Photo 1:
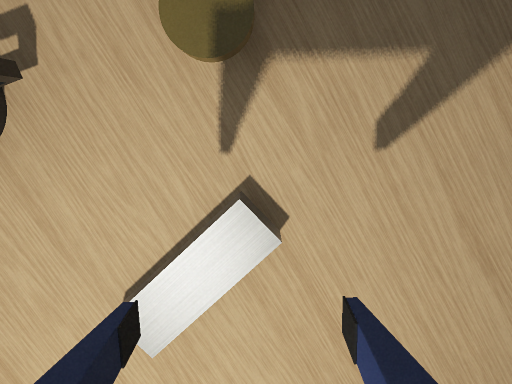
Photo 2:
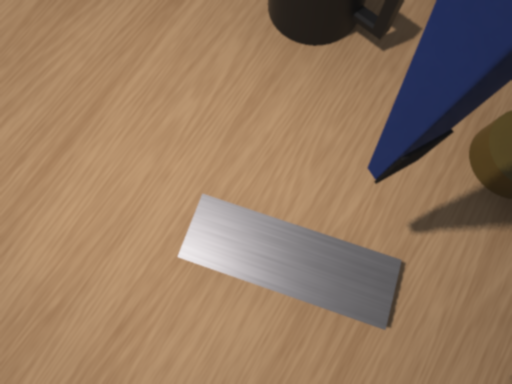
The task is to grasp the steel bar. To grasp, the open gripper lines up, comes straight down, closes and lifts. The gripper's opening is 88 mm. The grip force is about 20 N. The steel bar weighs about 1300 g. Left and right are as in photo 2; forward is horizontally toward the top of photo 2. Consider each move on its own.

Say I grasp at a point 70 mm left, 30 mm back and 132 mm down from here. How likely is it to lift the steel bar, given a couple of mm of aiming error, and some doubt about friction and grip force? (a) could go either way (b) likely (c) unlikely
c

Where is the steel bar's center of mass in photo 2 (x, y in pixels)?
(287, 259)

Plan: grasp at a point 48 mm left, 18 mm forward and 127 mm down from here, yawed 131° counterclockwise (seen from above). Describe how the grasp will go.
It's held firmly, and lifts cleanly.

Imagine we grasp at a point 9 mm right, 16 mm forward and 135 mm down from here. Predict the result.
It slips out as the fingers close.

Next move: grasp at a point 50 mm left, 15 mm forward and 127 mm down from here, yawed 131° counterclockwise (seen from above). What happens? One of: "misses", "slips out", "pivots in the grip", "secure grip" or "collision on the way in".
secure grip

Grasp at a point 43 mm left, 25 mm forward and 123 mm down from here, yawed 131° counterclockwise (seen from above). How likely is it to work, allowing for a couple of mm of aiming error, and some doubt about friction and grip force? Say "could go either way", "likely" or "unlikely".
likely

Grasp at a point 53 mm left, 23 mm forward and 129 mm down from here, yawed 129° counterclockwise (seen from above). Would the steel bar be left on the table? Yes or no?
No
